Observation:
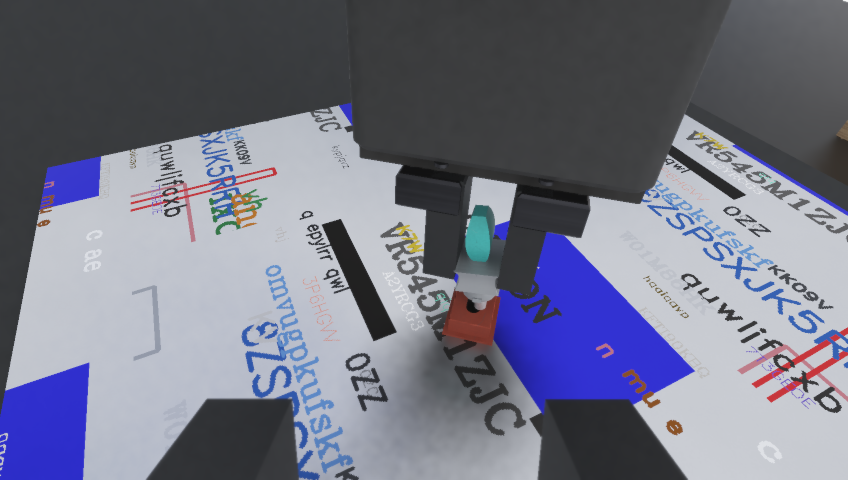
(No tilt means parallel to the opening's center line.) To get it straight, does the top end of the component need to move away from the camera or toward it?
Toward

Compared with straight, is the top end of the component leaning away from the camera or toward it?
Away

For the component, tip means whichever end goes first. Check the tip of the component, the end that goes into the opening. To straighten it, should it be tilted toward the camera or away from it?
Away from it

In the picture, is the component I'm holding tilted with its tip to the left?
No

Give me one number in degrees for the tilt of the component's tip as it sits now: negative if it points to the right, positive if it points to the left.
-7°

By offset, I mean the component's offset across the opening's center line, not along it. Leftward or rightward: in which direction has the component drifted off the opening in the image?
Rightward

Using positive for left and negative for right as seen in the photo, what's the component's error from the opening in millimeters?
-2.8 mm

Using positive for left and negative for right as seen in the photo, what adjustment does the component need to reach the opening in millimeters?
+2.8 mm
